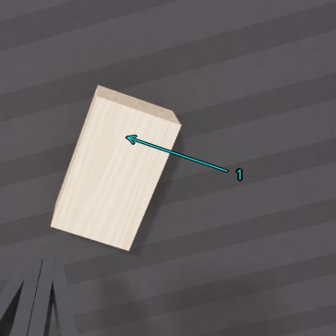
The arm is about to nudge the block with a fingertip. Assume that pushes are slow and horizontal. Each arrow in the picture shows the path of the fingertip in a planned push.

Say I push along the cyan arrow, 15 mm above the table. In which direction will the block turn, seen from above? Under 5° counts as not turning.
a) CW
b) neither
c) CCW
c
